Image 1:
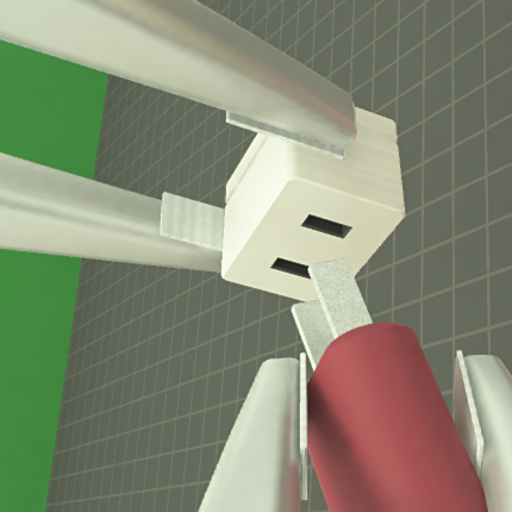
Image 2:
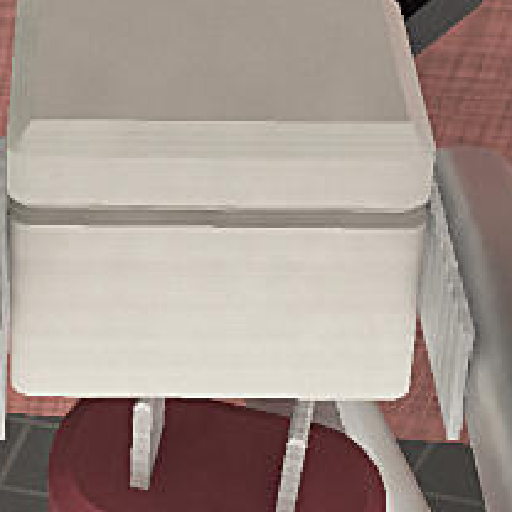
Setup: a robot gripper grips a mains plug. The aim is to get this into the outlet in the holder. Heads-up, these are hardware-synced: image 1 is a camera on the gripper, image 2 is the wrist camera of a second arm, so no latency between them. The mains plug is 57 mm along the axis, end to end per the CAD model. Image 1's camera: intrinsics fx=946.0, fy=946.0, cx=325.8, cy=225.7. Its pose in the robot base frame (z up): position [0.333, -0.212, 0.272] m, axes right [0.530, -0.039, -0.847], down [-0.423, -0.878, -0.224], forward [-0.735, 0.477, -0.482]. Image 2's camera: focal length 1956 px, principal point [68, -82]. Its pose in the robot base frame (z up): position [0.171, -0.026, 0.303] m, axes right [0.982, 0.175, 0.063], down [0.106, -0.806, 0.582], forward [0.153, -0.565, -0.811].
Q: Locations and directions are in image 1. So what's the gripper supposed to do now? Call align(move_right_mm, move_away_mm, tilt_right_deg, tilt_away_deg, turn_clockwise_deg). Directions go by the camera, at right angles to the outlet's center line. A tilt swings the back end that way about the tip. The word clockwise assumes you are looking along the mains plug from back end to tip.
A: align(-1.0, 2.0, -18, -9, 14)
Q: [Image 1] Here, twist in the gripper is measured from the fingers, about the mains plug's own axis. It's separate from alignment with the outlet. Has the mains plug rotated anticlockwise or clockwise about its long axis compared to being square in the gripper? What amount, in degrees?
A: 14° clockwise
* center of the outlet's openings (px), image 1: [310, 248]
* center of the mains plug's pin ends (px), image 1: [317, 283]
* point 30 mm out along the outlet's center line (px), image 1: [313, 400]
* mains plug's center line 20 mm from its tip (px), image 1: [359, 390]
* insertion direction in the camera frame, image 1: [-0.03, -0.76, 0.65]
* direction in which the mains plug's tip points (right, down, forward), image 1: [-0.33, -0.81, 0.49]
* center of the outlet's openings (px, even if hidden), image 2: [203, 304]
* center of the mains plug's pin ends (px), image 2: [227, 390]
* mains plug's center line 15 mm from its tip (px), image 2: [217, 472]
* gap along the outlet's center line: 9.0 mm
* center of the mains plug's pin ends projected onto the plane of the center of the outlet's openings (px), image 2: [231, 304]
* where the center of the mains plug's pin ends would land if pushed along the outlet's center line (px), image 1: [316, 240]
